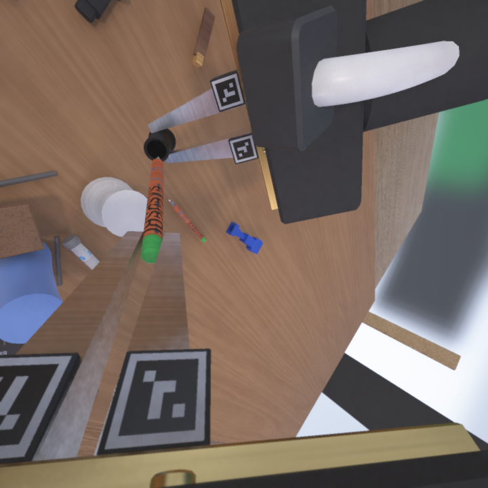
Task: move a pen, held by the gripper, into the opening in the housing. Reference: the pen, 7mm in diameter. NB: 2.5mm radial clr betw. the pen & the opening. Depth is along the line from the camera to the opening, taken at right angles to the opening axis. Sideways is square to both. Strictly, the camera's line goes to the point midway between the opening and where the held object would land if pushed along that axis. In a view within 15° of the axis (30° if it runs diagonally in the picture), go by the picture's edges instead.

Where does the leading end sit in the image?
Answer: (158, 157)
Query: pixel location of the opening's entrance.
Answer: (156, 150)
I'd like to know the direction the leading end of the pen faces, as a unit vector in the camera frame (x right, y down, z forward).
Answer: [-0.24, -0.62, 0.75]
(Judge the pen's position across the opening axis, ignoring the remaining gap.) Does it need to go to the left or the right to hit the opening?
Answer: left
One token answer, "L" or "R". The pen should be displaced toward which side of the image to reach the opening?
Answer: L
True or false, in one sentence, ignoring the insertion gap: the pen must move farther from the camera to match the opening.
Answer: False, it must not move farther from the camera.
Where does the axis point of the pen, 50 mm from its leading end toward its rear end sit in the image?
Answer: (155, 192)
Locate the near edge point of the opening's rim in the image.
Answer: (160, 142)
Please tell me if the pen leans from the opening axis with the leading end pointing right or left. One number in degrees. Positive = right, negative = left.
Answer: -8
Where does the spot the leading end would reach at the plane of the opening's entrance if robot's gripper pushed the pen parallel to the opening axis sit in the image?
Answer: (159, 155)
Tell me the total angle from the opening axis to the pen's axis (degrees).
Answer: 9°
